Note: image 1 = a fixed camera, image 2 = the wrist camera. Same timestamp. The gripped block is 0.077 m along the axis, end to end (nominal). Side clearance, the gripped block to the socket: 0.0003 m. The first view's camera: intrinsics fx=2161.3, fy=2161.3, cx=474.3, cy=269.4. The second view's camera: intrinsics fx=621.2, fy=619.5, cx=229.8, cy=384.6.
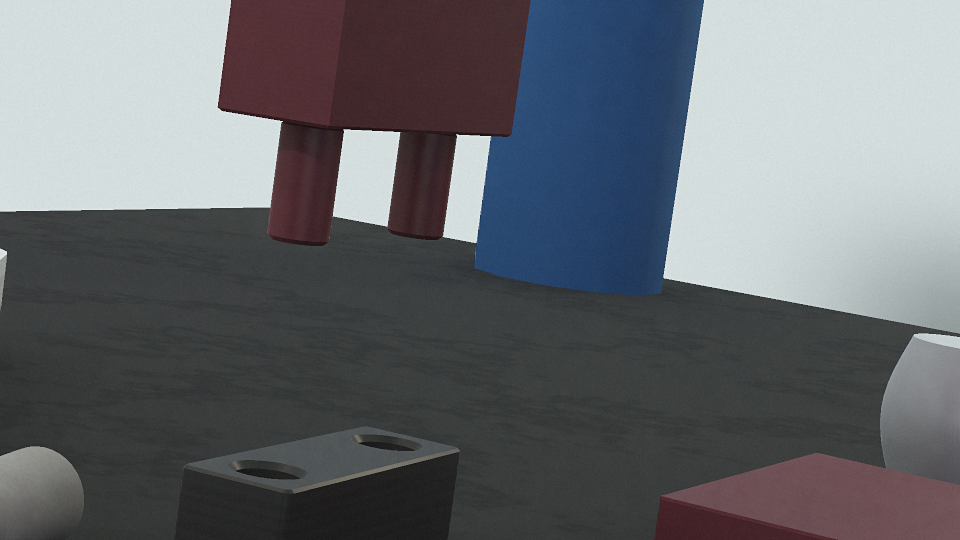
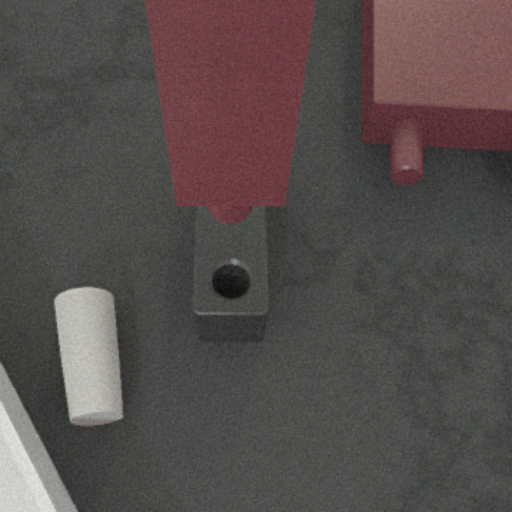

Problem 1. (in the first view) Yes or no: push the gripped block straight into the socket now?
Yes. It's lined up and straight, so slide it straight in.
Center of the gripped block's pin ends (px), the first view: (359, 238)
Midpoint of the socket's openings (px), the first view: (330, 455)
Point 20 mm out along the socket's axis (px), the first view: (350, 306)
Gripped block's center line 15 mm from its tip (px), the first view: (374, 124)
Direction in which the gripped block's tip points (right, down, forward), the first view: [-0.14, 0.98, 0.11]
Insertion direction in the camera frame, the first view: [-0.14, 0.98, 0.11]
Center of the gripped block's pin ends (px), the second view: (230, 128)
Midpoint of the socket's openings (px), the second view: (231, 215)
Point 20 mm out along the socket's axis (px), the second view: (231, 160)
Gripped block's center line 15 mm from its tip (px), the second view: (230, 63)
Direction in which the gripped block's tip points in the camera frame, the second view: [0.00, 0.28, 0.96]
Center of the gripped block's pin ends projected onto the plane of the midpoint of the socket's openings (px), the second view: (230, 215)
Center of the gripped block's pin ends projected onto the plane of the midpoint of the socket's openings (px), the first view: (330, 455)
